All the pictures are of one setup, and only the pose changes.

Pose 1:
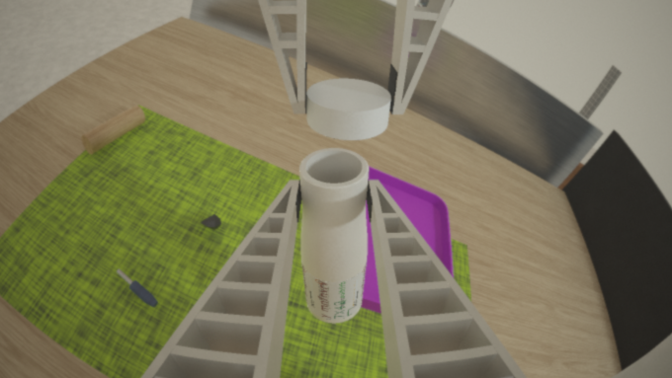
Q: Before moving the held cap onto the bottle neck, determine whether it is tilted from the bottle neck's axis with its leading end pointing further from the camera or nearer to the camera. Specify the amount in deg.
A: 0.4 degrees nearer
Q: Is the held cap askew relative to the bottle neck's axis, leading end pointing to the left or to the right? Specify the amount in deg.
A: 2.0 degrees left
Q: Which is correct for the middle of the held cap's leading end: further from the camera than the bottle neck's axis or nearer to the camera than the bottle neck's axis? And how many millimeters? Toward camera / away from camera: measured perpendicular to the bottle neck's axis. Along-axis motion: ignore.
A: 4.0 mm further
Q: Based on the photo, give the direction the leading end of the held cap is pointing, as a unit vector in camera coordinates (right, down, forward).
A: [-0.03, 0.82, 0.57]

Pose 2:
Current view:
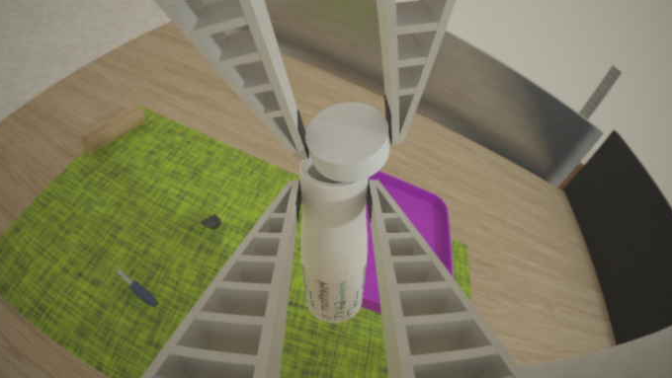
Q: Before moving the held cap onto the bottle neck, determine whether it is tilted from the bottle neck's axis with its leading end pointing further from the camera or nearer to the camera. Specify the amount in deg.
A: 17.7 degrees further
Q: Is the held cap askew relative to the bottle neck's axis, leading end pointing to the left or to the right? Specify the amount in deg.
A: 8.5 degrees right
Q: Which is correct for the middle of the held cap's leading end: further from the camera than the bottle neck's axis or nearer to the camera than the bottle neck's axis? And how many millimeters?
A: 0.9 mm further
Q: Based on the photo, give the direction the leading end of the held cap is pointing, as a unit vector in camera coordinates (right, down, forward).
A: [0.16, 0.60, 0.78]

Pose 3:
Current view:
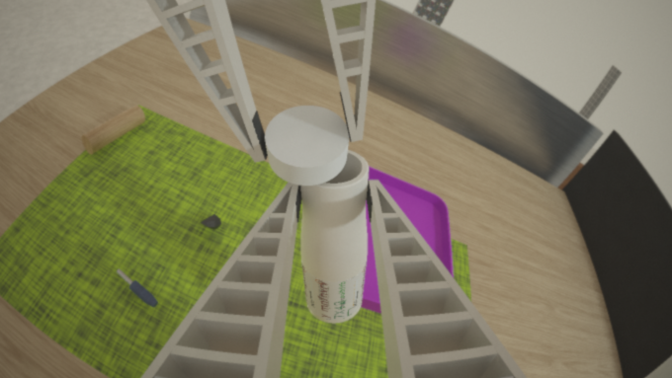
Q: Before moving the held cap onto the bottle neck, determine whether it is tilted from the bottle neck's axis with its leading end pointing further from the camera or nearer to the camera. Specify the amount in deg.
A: 17.2 degrees further
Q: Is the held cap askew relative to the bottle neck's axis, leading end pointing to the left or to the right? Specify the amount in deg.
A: 1.9 degrees left
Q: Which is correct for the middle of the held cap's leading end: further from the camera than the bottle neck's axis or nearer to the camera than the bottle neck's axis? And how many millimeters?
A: 0.4 mm nearer
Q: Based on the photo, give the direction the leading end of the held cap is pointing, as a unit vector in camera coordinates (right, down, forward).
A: [-0.05, 0.61, 0.79]
